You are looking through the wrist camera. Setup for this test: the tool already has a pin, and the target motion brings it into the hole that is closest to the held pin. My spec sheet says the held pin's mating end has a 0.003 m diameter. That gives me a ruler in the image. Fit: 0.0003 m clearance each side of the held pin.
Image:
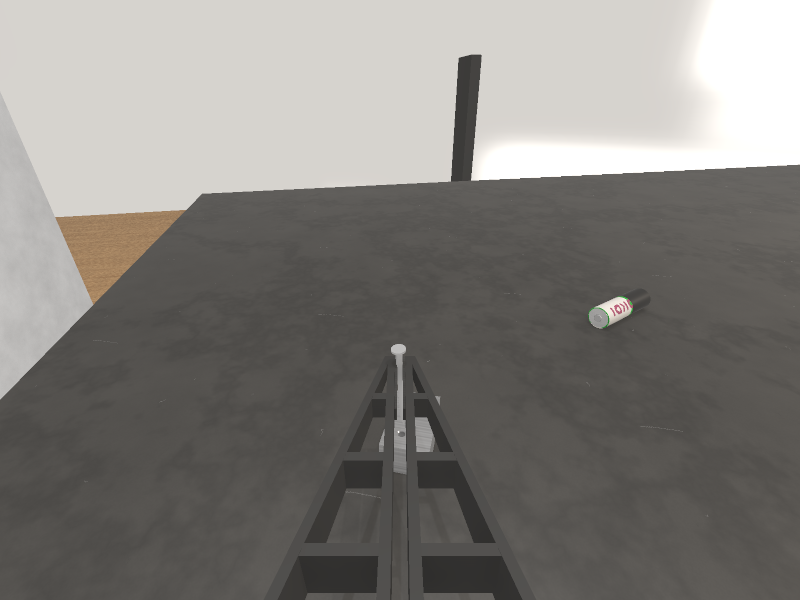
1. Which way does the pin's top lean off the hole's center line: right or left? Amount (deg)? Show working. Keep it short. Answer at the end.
Tip at (403, 424)
30 mm back along its center line: (400, 379)
If it were straight, that would be at (404, 377)
The difference has a component of 3.6 px left
At about 2.15 px/mm, that's 3.6 / 2.15 = 1.7 mm
Its top leans asin(1.7 / 30) = 3° that way, so its tip points right
Answer: Left, 3°

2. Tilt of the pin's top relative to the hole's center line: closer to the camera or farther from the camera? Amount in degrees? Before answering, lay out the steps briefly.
Tip at (403, 424)
30 mm back along its center line: (400, 379)
If it were straight, that would be at (404, 377)
The difference has a component of 2.2 px closer to the camera
At about 1.41 px/mm, that's 2.2 / 1.41 = 1.6 mm
Its top leans asin(1.6 / 30) = 3° that way, so its tip points farther from the camera
Answer: Closer, 3°

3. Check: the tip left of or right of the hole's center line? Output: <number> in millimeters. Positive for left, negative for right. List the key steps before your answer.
Tip at (403, 424), hole at (401, 433)
Gap along the axis ≈ 6.6 mm
Pushed straight in, it lands at (403, 433)
Its miss has a component of 2.1 px right
Scale that way ≈ 1.95 px/mm
Offset = 2.1 / 1.95 = 1.1 mm
Answer: -1.1
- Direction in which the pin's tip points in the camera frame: [0.06, 0.86, 0.51]
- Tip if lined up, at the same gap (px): (401, 423)
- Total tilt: 4°
